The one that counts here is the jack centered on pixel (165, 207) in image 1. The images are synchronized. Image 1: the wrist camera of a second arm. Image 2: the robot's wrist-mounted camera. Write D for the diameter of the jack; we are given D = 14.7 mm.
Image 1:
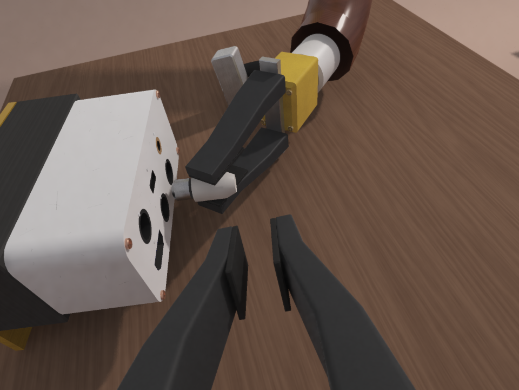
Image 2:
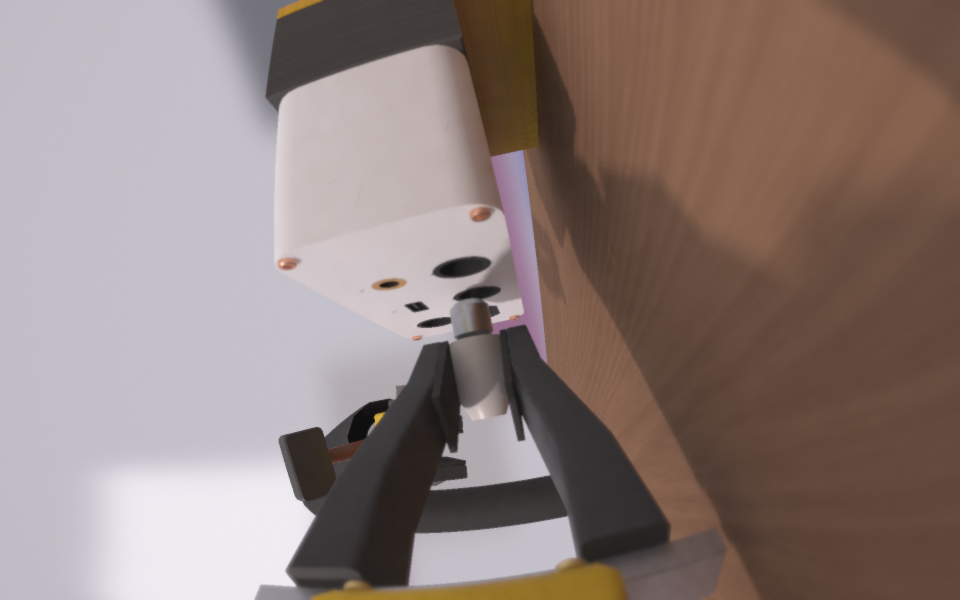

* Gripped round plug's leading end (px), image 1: (173, 190)
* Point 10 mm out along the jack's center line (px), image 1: (180, 205)
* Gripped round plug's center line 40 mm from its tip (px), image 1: (232, 183)
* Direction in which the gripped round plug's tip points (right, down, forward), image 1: [-0.99, 0.12, 0.03]
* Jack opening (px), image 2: (477, 294)
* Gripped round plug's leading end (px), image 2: (467, 302)
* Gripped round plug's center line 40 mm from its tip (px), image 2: (488, 412)
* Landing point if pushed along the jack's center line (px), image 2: (465, 287)
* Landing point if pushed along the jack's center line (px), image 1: (165, 191)

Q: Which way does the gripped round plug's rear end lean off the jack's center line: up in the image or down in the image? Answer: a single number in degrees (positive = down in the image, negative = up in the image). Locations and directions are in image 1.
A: 1

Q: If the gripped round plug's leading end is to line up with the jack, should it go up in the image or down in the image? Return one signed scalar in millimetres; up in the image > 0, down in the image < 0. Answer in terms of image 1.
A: -10

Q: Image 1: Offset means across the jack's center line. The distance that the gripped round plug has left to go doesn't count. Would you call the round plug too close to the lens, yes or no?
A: No

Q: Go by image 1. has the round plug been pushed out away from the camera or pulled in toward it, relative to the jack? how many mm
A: pushed out away from the camera, 6 mm
